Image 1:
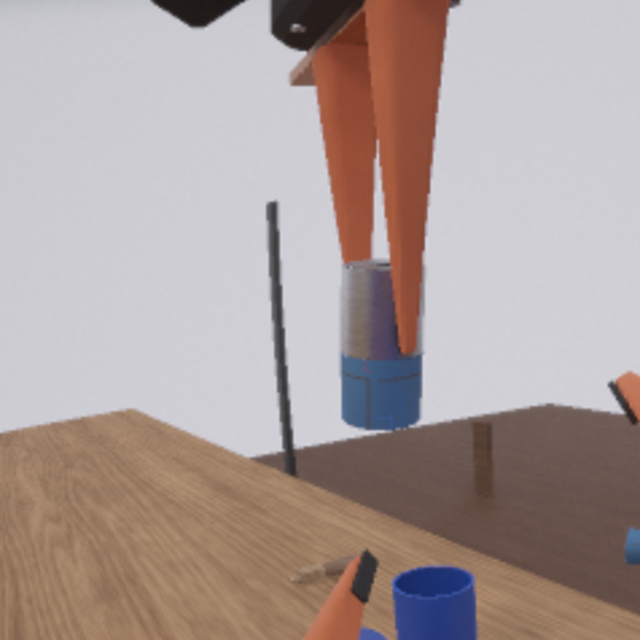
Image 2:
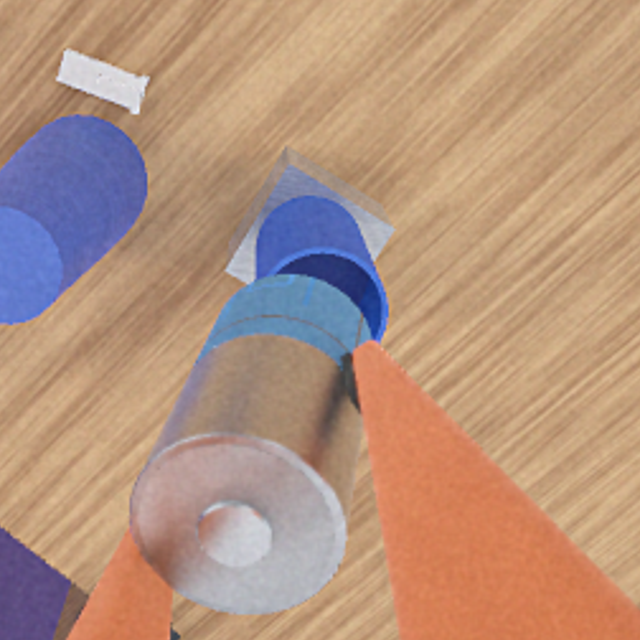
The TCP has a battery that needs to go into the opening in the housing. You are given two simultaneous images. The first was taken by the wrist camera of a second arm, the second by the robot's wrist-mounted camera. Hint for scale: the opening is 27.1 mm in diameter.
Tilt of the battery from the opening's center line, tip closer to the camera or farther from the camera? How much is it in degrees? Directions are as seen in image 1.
Farther, 10°
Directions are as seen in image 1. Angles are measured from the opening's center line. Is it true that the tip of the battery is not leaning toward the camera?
Yes
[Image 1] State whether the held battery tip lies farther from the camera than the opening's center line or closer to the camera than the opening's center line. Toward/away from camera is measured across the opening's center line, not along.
Closer
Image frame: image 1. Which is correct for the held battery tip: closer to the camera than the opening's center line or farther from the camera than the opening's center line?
Closer
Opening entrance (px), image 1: (433,581)
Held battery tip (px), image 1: (381,417)
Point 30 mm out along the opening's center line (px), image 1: (427,500)
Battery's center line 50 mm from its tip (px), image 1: (383,264)
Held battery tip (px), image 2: (292,350)
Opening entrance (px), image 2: (320,314)
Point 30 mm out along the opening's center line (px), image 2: (329,359)
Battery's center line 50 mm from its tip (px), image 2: (235,530)
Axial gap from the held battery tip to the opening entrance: 61 mm
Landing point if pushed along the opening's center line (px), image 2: (284,258)
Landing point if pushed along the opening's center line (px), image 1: (394,589)
